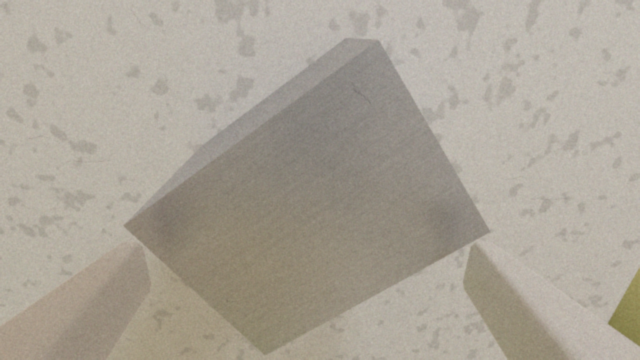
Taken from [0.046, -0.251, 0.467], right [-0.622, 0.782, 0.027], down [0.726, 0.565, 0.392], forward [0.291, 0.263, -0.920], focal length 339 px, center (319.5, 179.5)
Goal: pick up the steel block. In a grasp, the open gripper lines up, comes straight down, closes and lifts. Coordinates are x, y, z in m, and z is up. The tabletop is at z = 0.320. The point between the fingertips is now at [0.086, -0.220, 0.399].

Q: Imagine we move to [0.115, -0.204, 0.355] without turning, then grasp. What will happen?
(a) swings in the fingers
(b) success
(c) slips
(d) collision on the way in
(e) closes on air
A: c

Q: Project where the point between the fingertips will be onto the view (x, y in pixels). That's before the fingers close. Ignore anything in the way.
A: [297, 261]

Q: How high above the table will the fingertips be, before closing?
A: 0.035 m

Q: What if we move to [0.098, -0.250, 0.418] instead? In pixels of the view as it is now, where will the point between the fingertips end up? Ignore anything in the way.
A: [134, 289]

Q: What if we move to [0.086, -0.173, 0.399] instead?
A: [443, 349]

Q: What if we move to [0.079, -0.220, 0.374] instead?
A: [324, 196]

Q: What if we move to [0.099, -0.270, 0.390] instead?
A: [110, 170]
